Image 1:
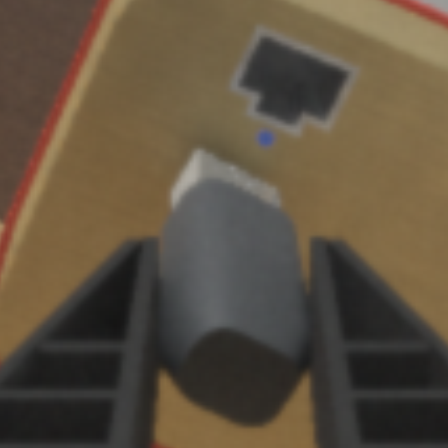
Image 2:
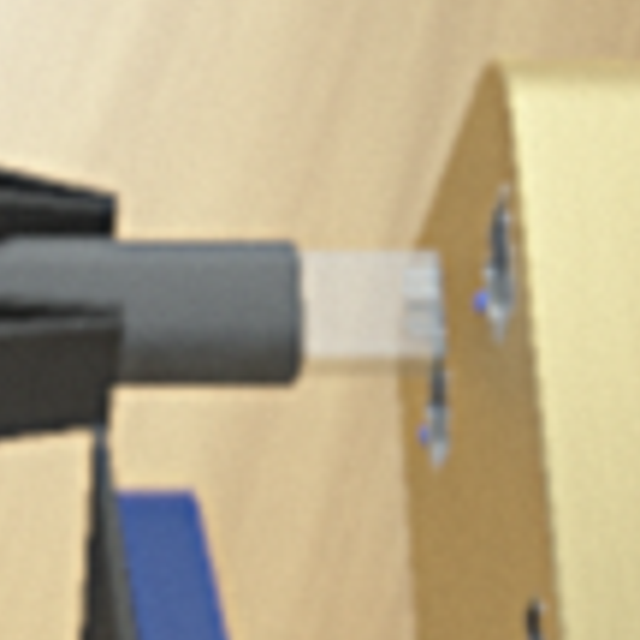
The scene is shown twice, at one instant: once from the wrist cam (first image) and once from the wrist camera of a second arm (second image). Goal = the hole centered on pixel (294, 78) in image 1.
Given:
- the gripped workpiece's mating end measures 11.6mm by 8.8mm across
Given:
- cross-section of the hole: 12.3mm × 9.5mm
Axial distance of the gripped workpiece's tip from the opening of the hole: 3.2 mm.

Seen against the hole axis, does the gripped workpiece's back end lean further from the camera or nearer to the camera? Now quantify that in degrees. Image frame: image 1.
further, 2.2°
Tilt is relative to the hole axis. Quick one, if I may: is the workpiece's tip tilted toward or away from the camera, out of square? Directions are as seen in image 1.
Toward
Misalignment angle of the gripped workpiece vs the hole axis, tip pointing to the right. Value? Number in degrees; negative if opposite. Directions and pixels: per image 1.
0.0
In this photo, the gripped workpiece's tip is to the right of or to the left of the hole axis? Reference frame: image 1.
left
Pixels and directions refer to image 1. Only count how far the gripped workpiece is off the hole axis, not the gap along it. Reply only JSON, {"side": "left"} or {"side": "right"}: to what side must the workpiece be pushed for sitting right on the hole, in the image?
{"side": "right"}
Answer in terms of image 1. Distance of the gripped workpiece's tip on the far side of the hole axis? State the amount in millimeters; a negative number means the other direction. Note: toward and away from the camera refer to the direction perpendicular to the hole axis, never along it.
+12.5
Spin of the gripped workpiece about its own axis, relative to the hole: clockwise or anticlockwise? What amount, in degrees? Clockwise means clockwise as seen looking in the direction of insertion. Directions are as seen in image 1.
clockwise, 6.1°
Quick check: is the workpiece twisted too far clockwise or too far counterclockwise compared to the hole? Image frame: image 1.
clockwise
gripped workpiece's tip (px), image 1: [225, 189]
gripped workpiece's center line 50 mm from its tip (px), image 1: [237, 375]
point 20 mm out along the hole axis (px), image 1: [304, 124]
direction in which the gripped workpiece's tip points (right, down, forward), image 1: [-0.03, -0.42, 0.91]
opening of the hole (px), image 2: [501, 264]
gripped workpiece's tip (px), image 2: [437, 314]
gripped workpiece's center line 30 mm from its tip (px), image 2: [156, 314]
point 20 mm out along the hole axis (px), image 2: [303, 257]
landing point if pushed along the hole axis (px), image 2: [467, 315]
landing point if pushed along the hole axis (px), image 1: [224, 181]
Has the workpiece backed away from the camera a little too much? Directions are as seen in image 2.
Yes
